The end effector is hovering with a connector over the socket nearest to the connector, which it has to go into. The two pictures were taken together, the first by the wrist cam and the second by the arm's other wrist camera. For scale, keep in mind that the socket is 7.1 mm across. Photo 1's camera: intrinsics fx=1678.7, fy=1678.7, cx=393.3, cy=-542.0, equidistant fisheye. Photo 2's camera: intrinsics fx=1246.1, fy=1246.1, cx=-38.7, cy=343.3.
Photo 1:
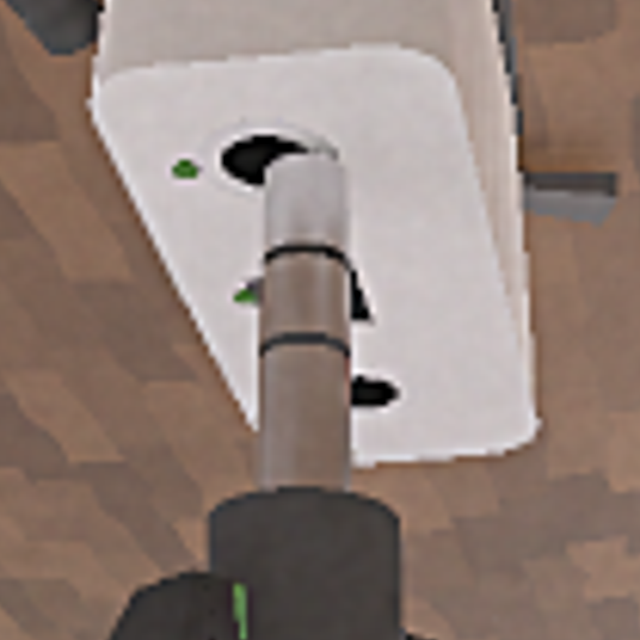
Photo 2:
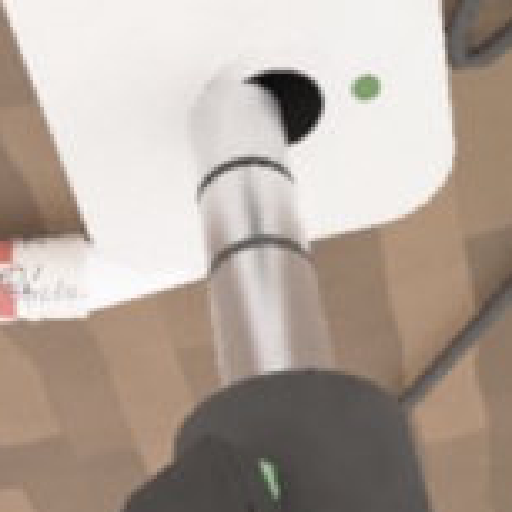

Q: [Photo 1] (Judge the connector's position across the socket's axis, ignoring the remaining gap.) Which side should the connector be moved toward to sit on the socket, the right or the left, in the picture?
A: left
